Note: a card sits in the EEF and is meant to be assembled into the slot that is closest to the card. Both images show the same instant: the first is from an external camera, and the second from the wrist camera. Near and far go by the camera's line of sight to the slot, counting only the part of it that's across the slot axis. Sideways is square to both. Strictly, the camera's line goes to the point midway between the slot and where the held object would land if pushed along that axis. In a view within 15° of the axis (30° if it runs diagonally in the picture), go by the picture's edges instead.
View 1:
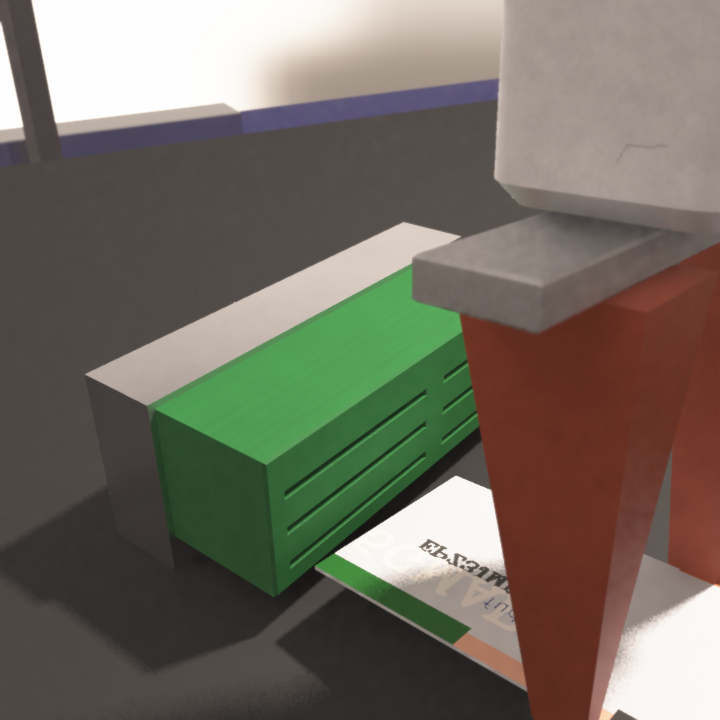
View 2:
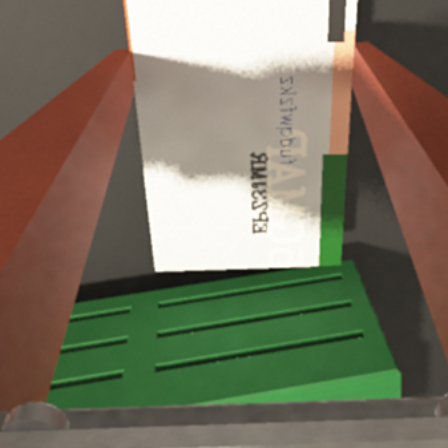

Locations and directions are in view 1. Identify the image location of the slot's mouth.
[363, 504]

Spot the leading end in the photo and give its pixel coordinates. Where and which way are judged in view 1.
[390, 518]

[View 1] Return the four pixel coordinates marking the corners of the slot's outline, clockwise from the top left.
[291, 560], [424, 452], [424, 458], [292, 566]

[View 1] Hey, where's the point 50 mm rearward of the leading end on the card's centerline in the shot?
[569, 604]

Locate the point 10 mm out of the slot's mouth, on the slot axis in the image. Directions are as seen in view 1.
[395, 520]

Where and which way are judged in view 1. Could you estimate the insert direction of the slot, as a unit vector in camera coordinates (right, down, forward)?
[-0.78, -0.29, 0.55]

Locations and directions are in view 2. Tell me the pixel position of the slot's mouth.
[251, 290]

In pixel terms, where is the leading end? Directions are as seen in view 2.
[248, 267]

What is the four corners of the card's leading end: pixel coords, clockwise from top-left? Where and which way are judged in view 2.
[160, 268], [335, 263], [335, 265], [160, 271]

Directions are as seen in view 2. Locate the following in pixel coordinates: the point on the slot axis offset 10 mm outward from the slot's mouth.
[248, 263]

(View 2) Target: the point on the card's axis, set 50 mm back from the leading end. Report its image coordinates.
[244, 120]

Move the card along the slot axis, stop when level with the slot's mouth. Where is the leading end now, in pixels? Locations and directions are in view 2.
[250, 290]

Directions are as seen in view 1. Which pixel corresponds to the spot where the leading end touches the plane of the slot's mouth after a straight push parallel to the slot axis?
[364, 505]

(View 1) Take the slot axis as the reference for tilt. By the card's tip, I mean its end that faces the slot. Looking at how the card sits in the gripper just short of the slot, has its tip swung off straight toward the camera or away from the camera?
Its tip has swung 5.3° away from the camera.

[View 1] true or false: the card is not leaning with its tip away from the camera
false

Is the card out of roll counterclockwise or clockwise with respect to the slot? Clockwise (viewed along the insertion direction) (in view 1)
Clockwise

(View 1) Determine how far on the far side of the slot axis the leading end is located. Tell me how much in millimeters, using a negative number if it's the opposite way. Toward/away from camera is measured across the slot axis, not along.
0.3

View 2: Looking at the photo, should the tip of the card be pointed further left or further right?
It should be pointed further right.
